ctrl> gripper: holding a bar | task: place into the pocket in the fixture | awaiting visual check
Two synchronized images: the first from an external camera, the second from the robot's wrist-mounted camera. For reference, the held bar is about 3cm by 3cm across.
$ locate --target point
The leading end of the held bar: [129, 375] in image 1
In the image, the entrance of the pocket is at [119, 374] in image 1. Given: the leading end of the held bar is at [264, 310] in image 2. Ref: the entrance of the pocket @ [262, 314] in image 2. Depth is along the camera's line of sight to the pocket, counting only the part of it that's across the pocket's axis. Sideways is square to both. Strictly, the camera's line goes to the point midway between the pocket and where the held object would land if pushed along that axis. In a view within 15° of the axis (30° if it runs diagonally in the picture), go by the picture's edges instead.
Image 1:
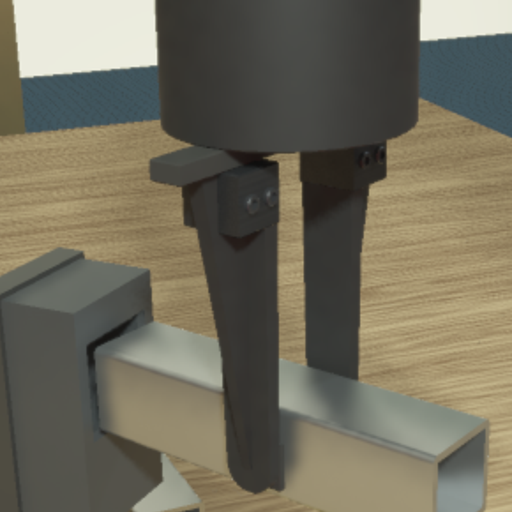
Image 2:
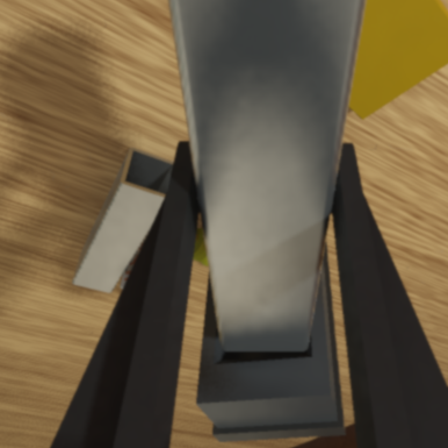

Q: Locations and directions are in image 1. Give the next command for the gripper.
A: Swing the bar's rear end 5 deg toward the top of the picture and 10 deg away from the viewer, pivoting on its tip. Shift the bar 2 mm away from the viewer. Then guide it straight in.
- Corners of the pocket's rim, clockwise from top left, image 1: [90, 348], [141, 316], [147, 398], [97, 434]
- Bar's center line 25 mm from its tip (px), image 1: [185, 394]
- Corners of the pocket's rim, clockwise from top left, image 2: [224, 281], [302, 273], [306, 351], [219, 358]
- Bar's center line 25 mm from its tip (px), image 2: [265, 273]
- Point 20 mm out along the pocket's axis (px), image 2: [251, 286]
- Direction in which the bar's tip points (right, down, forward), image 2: [-0.02, 0.67, 0.74]
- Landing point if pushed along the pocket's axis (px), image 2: [267, 317]
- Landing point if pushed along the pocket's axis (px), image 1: [116, 372]
